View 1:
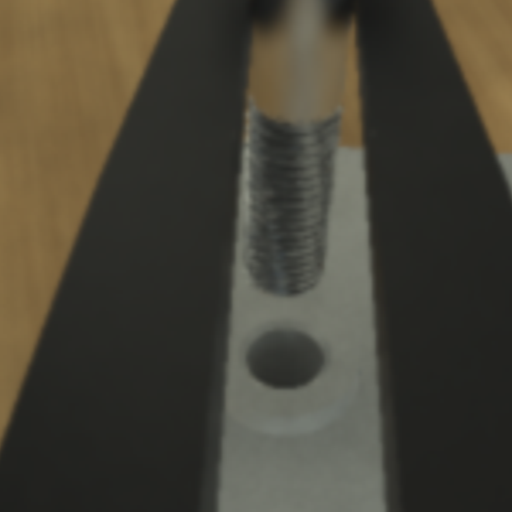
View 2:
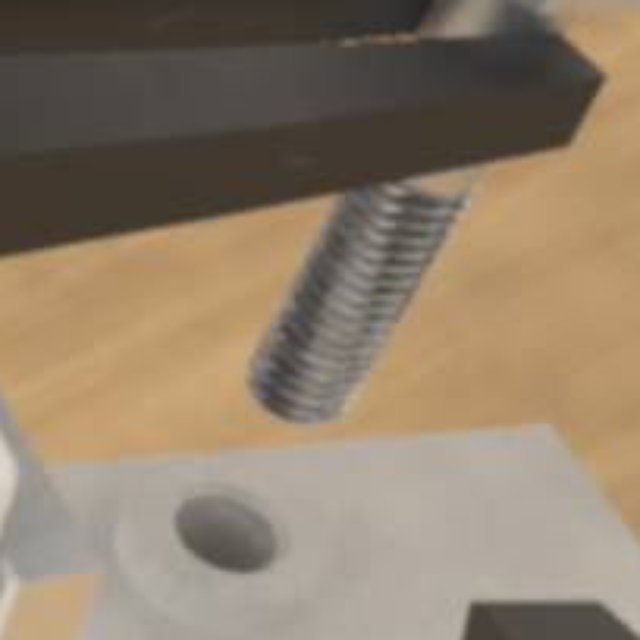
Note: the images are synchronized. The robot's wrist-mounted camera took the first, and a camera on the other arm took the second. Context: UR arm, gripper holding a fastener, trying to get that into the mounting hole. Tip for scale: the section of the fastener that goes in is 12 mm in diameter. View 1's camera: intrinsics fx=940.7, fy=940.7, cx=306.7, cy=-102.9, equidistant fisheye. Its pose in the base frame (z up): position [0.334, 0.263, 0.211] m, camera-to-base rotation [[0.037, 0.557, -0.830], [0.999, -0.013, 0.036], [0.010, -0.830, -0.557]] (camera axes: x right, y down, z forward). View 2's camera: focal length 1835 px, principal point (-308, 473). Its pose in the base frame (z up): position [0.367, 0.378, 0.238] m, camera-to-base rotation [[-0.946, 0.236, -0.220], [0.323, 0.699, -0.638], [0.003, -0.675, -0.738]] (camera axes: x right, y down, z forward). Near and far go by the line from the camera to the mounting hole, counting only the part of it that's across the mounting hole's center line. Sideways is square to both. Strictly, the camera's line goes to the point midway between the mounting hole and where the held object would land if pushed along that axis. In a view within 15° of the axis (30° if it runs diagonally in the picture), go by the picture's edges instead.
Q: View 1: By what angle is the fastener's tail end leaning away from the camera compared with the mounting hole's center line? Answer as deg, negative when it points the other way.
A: 0
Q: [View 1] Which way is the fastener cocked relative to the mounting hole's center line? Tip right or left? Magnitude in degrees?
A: Left, 3°
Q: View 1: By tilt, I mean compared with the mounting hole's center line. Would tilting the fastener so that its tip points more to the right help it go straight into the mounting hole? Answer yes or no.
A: yes
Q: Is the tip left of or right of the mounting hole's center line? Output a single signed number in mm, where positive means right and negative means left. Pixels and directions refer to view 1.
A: -0.3
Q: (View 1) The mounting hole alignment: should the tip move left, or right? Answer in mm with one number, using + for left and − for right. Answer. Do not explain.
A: -0.3
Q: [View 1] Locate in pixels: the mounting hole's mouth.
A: (285, 354)
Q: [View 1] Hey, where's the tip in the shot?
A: (283, 268)
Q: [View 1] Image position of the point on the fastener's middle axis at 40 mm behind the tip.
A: (299, 51)
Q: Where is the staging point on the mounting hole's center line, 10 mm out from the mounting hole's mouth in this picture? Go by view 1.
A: (285, 318)
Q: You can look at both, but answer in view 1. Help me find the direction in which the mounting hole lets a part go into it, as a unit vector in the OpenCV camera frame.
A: [-0.02, 0.89, 0.45]
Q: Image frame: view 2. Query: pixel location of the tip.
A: (293, 391)
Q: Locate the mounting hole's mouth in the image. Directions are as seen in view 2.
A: (229, 527)
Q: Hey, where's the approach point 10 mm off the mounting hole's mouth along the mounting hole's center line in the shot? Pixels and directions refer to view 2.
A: (258, 469)
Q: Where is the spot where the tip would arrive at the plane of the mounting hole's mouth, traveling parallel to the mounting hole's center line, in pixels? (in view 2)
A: (227, 525)
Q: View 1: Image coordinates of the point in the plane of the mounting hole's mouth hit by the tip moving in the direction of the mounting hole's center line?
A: (283, 355)
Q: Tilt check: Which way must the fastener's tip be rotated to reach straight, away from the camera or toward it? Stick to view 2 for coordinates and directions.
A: The tip must be rotated 2° toward the camera.
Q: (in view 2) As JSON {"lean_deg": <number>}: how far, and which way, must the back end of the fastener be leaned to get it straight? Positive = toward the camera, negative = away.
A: {"lean_deg": -2}
